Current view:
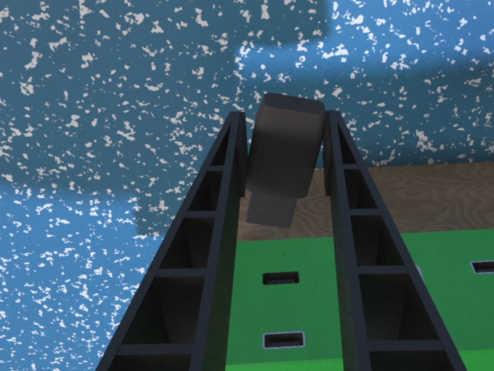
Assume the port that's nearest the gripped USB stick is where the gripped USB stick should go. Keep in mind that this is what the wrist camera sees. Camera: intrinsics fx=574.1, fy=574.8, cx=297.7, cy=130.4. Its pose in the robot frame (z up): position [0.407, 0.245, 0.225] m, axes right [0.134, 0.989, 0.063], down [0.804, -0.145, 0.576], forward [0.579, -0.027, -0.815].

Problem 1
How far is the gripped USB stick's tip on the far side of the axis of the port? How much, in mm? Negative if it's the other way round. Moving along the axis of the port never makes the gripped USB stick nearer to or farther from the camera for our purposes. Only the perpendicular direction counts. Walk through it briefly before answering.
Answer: Tip at (267, 220), port at (283, 340)
Gap along the axis ≈ 49.3 mm
Pushed straight in, it lands at (273, 332)
Its miss has a component of 8.1 px away from the camera
Scale that way ≈ 2.74 px/mm
Offset = 8.1 / 2.74 = 3.0 mm
Answer: 3.0
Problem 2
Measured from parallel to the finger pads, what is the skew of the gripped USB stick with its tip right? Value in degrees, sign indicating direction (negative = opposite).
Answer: -12
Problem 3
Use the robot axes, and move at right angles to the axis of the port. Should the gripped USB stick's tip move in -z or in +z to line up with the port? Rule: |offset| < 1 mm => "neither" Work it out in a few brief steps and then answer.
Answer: Move right ≈ 3.1 mm, along [0.13, 0.99, 0.00]
Move away from the camera ≈ -3.0 mm, along [0.00, 0.00, -1.00]
z: 3.1 × 0.0 + -3.0 × -1.0 = 3.0 mm
Answer: +z
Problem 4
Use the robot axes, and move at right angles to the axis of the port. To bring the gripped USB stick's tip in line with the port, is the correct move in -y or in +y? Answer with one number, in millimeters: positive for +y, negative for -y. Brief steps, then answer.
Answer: Move right ≈ 3.1 mm, along [0.13, 0.99, 0.00]
Move away from the camera ≈ -3.0 mm, along [0.00, 0.00, -1.00]
y: 3.1 × 0.99 + -3.0 × 0.0 = 3.1 mm
Answer: 3.1
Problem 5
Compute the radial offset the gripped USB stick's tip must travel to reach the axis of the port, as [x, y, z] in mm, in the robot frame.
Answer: [0.4, 3.1, 2.9]
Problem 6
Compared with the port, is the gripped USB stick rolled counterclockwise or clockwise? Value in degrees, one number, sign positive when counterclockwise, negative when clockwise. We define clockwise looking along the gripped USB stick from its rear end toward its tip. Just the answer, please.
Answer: -3
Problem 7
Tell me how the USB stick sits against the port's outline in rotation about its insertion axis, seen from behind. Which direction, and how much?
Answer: Clockwise, 3 degrees
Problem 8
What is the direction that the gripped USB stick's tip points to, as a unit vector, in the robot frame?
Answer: [0.95, -0.33, 0.00]
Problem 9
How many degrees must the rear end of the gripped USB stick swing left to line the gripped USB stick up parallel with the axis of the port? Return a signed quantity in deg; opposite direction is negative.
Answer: 12
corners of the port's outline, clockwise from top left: (264, 334), (302, 332), (303, 345), (264, 347)
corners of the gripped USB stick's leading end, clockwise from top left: (246, 211), (289, 217), (289, 229), (245, 223)
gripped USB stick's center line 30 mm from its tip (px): (288, 130)
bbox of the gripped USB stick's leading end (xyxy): [245, 211, 289, 229]
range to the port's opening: 19.3 cm
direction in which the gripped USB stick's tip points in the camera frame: [-0.20, 0.81, 0.56]
